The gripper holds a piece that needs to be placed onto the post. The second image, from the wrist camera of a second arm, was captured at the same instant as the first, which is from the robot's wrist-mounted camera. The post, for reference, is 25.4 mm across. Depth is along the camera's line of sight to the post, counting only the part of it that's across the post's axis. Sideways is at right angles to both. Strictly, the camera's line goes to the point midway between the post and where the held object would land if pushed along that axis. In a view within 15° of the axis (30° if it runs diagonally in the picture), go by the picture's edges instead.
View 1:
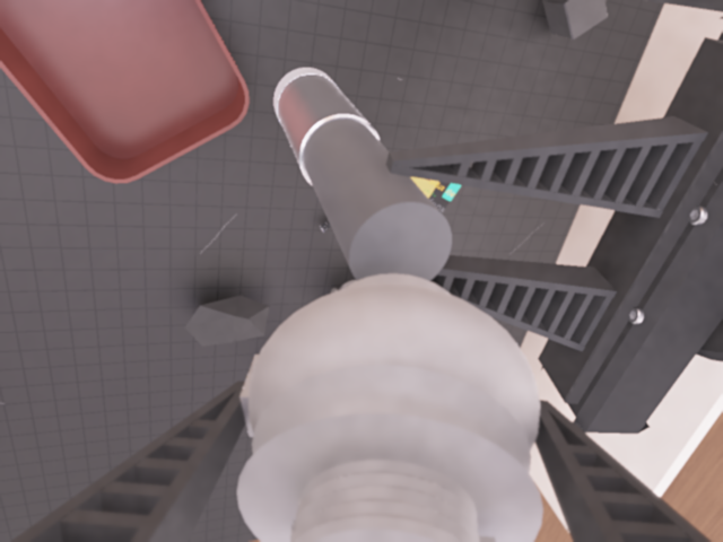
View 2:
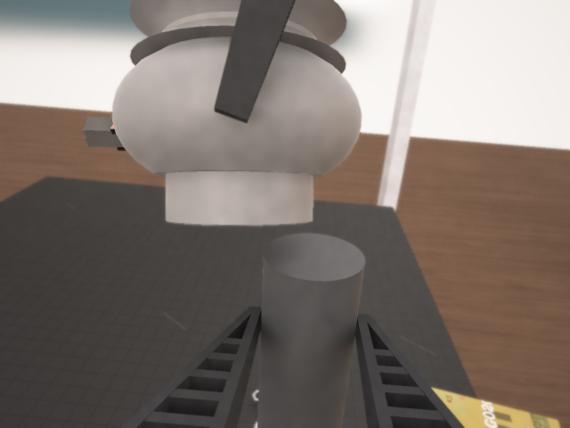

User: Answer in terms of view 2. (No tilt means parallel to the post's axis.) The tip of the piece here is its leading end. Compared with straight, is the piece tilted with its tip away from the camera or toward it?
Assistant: It's tilted with its tip toward the camera.
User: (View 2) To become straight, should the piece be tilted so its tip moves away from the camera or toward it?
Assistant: It should be tilted so its tip moves away from the camera.
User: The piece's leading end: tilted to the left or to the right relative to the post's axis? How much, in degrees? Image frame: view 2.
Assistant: 2 degrees right
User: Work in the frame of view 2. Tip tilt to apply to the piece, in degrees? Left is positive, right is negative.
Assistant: +2°
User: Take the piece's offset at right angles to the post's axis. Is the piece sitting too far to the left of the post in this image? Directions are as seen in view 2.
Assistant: Yes
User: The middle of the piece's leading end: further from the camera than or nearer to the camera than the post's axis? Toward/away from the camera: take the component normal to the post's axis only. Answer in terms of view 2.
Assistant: further
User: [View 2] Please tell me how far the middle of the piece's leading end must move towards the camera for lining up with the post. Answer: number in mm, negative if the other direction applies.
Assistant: 1
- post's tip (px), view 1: (401, 251)
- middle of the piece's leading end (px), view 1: (394, 333)
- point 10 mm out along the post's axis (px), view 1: (416, 274)
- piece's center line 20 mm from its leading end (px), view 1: (391, 396)
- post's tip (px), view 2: (314, 254)
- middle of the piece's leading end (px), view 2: (240, 220)
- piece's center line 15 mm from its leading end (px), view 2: (240, 159)
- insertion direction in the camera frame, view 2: [-0.05, 0.93, 0.37]
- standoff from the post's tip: 8 mm
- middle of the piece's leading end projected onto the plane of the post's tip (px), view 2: (240, 248)
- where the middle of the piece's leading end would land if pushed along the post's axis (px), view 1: (385, 314)
